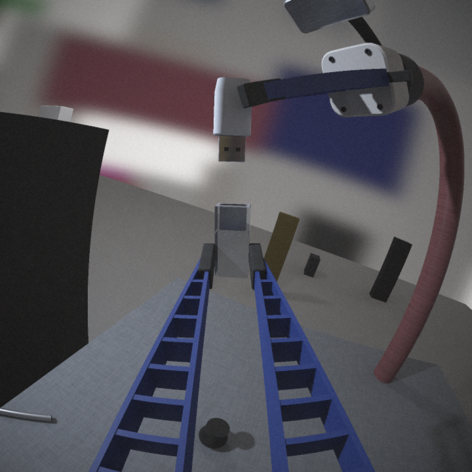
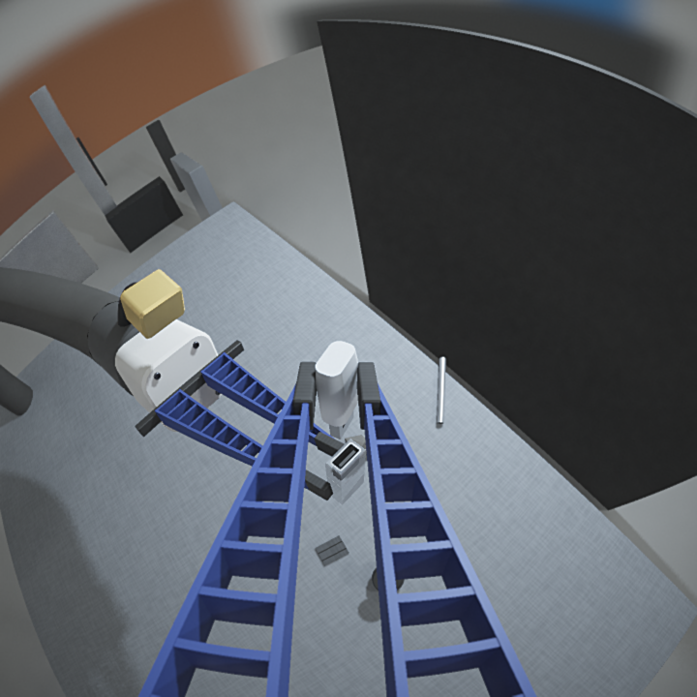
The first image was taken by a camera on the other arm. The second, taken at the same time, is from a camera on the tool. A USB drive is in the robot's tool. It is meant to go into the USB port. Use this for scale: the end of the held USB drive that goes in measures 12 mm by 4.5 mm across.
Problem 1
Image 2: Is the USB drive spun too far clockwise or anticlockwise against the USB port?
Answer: anticlockwise

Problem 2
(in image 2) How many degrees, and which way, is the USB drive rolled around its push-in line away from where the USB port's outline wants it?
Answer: 14.7° counterclockwise.

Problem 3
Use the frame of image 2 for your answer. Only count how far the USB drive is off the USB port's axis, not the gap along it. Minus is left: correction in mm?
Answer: 1.1 mm

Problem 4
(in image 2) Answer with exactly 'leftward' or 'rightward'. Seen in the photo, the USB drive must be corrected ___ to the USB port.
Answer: rightward

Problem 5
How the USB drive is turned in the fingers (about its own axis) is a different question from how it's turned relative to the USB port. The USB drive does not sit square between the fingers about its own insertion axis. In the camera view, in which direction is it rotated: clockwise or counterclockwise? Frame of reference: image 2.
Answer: Clockwise

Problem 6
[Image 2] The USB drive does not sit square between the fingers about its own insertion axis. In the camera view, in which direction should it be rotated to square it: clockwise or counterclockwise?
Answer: Counterclockwise

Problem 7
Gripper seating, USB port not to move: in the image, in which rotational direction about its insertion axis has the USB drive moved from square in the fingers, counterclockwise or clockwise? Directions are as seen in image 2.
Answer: Clockwise

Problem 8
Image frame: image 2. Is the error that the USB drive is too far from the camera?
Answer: Yes

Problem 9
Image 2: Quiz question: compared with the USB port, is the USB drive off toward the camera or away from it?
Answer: Away from it

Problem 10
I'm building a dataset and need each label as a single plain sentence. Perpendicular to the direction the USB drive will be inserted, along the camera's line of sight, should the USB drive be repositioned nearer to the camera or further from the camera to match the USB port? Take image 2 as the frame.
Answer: It should be repositioned nearer to the camera.

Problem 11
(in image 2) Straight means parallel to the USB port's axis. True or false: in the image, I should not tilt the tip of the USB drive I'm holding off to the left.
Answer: False

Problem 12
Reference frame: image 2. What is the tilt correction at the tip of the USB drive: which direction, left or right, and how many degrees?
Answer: Left, 2.3°
